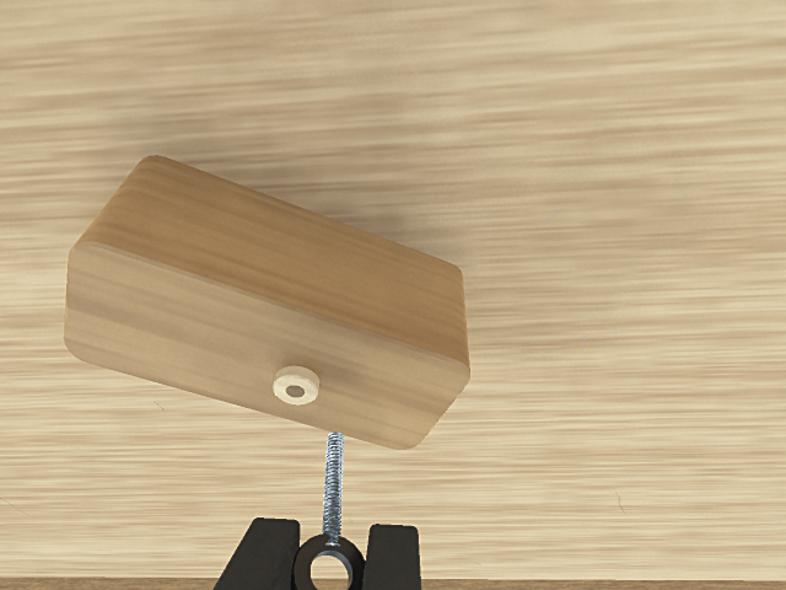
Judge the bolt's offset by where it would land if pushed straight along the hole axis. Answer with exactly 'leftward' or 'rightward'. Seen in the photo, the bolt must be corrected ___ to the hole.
leftward
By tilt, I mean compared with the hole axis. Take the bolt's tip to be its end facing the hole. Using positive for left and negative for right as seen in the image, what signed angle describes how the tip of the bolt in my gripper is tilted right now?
5°
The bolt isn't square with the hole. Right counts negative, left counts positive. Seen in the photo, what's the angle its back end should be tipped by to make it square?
5°
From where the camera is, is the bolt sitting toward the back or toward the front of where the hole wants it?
back
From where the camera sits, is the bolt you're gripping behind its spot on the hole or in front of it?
Behind
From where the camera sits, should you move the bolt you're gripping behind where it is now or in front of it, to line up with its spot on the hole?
In front
